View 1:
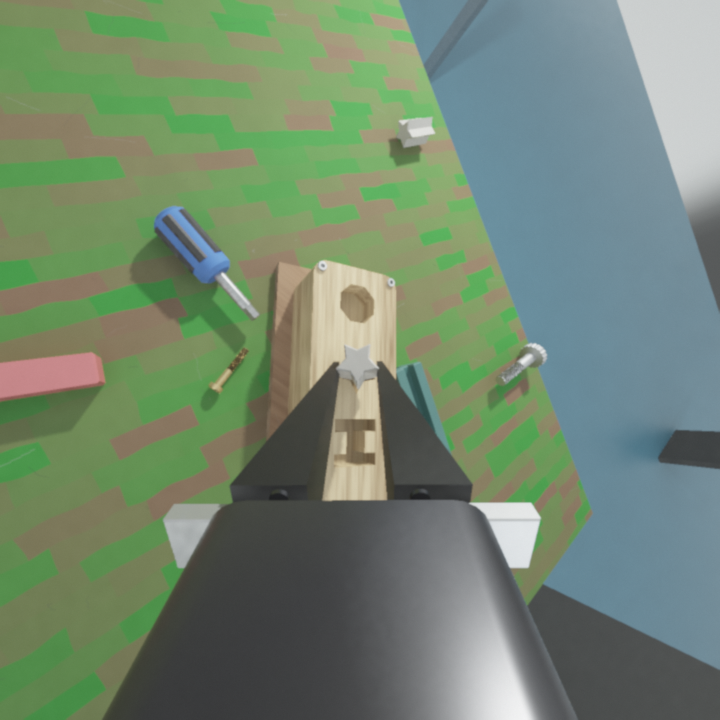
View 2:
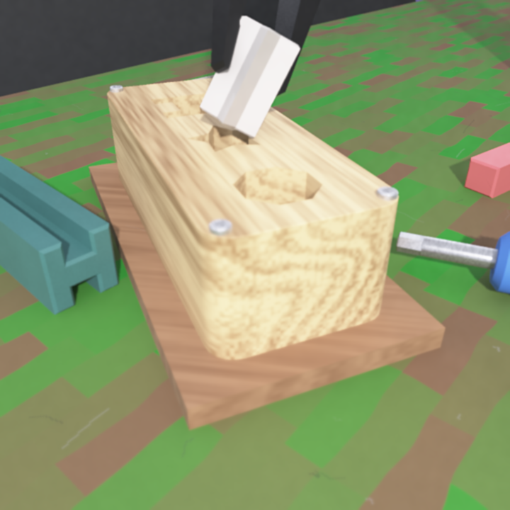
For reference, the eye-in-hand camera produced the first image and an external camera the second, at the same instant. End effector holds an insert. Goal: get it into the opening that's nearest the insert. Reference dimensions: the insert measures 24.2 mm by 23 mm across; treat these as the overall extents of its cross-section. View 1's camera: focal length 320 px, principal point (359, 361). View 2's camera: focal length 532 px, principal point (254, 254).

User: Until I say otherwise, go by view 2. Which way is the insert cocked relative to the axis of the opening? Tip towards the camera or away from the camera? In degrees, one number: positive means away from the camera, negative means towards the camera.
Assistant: -10

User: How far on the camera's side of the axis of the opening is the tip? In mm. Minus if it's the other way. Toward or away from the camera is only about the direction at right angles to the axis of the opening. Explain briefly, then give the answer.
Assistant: View 2: tip at (228, 122), opening at (226, 137)
View 1: tip at (358, 371), opening at (356, 370)
Let g be the gap along the axis, d the offset away from view 2's camera, and s the offset to the right in view 2
s ≈ 0.9 mm
In view 2 it looks 5.6 mm out along the axis: 0.94 g + 0.34 d = 5.6
In view 1 it looks 0.8 mm across the axis (down is positive): 0.81 d - 0.58 s = 0.8
Solving: g = 5.4 mm, d = 1.6 mm
Answer: -1.6

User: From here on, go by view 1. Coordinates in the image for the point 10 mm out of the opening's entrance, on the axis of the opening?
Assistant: (363, 369)

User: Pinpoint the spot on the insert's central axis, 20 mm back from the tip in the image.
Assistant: (357, 366)

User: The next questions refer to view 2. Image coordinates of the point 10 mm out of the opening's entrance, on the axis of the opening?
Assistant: (225, 112)

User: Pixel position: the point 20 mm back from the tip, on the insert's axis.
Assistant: (251, 75)

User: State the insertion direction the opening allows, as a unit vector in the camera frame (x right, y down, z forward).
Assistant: [0.00, 0.84, 0.54]

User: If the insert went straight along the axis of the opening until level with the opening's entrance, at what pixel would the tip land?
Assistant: (228, 136)

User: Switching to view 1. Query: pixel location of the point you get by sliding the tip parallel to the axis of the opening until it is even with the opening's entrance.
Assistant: (354, 372)
